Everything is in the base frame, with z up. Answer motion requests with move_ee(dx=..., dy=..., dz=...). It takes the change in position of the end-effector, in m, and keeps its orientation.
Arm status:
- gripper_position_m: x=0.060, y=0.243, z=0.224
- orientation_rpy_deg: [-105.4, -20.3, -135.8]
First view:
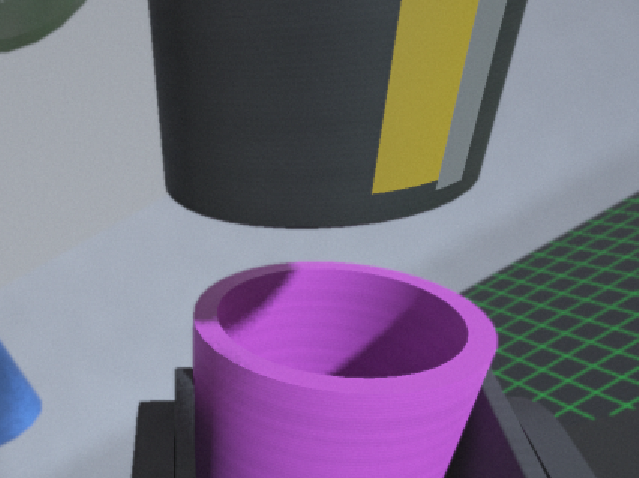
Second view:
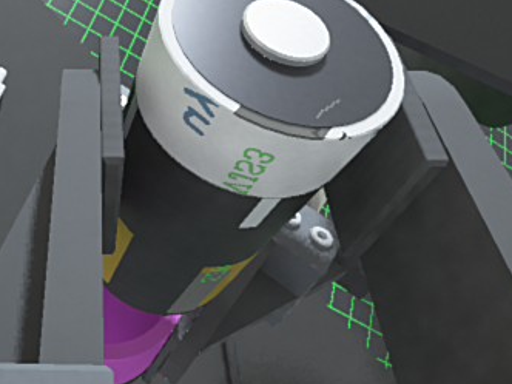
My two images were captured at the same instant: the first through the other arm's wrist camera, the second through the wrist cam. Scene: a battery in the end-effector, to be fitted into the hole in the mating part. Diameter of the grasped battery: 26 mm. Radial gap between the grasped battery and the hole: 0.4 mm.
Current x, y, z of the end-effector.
x=0.060, y=0.243, z=0.224

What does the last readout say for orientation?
[-105.4, -20.3, -135.8]
